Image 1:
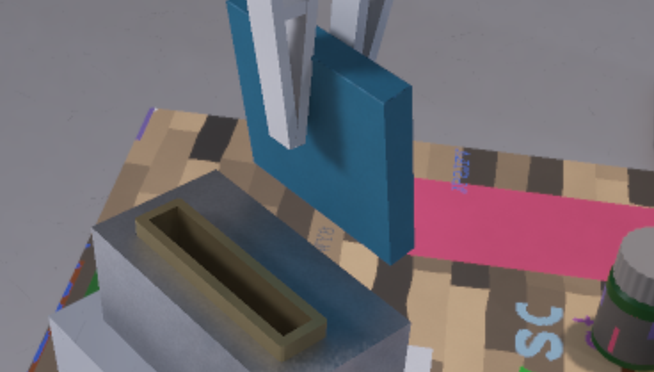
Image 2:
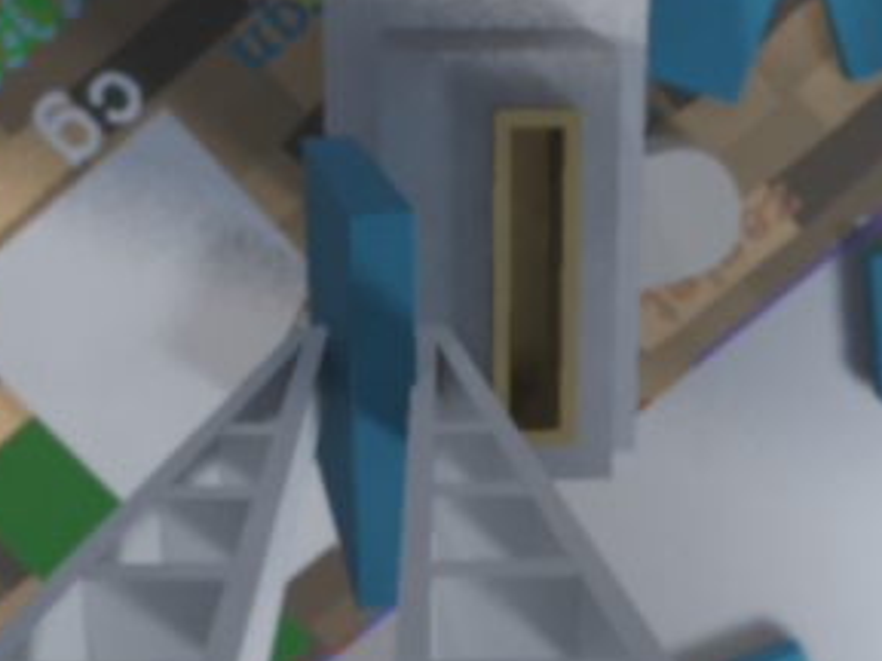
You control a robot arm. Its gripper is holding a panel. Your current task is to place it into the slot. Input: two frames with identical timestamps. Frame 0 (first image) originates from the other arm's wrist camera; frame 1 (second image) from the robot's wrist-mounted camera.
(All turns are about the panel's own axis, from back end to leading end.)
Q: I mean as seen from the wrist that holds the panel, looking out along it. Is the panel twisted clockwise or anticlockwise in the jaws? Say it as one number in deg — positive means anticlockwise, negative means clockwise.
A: 0

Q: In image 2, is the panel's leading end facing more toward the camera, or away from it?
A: Away

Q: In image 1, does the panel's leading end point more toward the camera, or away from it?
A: Away
